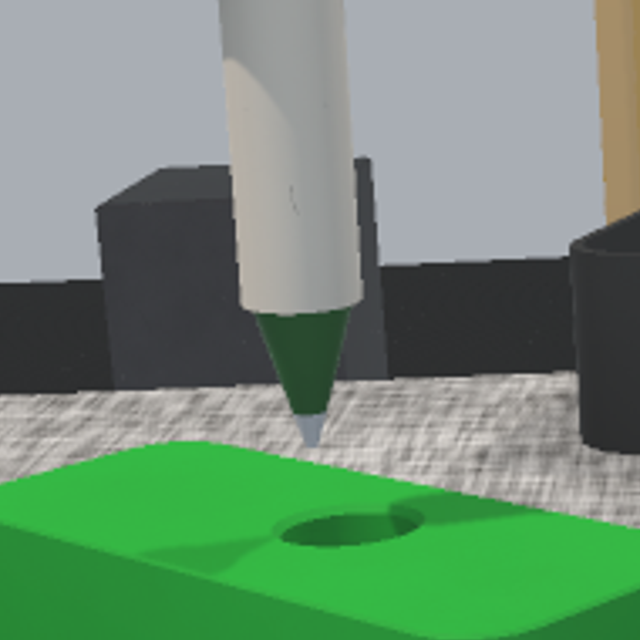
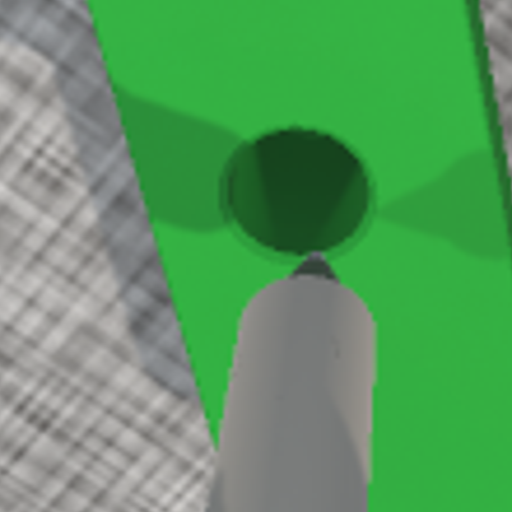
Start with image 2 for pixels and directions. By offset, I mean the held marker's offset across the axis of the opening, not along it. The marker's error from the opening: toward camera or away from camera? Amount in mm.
Away from camera, 2.3 mm.

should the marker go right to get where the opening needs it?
no

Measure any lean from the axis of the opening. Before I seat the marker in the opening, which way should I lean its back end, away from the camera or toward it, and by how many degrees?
Away from the camera, by 2 degrees.
